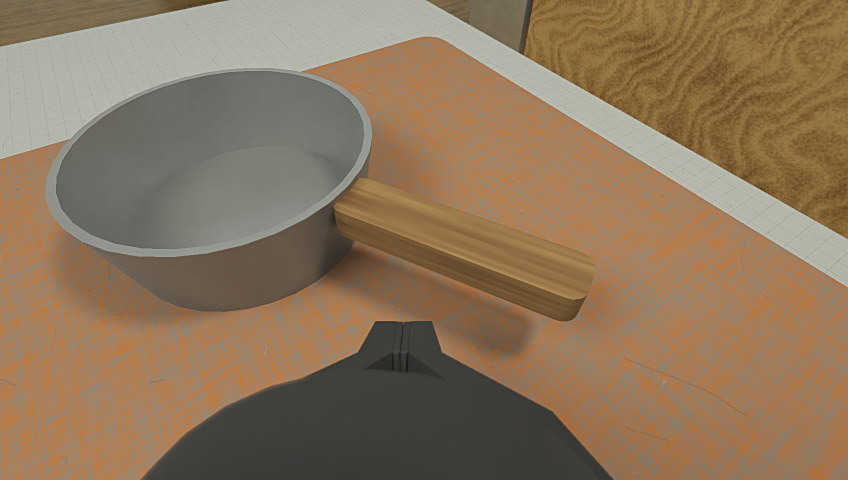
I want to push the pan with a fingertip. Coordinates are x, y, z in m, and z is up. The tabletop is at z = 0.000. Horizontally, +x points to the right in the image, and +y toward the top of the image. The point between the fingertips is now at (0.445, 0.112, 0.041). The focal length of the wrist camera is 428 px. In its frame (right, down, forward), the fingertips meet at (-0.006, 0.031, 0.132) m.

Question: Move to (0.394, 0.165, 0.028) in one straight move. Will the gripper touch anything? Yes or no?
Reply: Yes

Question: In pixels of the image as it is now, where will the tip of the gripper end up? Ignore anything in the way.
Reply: (283, 239)

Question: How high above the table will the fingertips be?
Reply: 0.028 m
